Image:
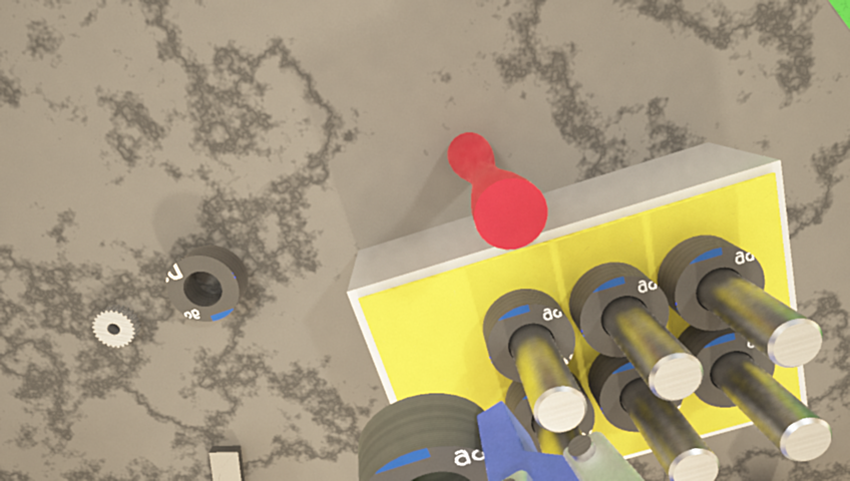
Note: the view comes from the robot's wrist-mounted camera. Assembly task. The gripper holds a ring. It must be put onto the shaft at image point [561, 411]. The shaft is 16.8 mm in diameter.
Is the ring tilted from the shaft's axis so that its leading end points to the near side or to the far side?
near side

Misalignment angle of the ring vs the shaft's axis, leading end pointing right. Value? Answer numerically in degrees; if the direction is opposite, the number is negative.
-3

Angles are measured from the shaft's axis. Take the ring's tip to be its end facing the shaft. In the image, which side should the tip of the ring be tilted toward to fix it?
Right

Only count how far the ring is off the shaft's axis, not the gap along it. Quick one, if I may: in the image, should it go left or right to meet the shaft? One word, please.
right

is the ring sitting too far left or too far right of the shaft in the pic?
too far left

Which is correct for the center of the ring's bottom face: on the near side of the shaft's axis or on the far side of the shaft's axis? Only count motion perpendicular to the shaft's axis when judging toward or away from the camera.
near side

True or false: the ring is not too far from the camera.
True

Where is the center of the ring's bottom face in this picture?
[426, 442]

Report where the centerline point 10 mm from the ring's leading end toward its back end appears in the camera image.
[432, 477]

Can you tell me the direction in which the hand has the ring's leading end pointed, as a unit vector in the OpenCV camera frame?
[-0.13, -0.48, 0.87]

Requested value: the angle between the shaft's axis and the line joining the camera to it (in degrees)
38°

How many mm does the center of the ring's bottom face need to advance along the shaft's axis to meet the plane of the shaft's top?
29.7 mm

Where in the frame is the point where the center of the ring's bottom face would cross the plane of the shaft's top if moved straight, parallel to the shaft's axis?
[423, 377]
